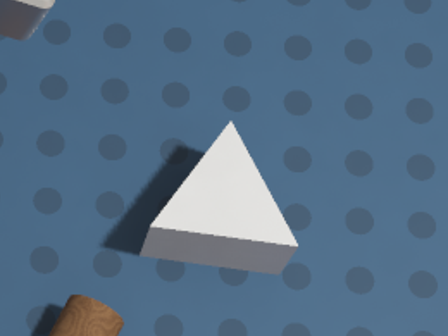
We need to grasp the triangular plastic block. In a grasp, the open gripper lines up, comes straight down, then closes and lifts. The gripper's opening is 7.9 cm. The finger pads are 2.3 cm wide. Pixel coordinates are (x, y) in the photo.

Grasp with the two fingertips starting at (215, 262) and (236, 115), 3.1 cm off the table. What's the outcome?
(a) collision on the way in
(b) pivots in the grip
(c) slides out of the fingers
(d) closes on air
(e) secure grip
e
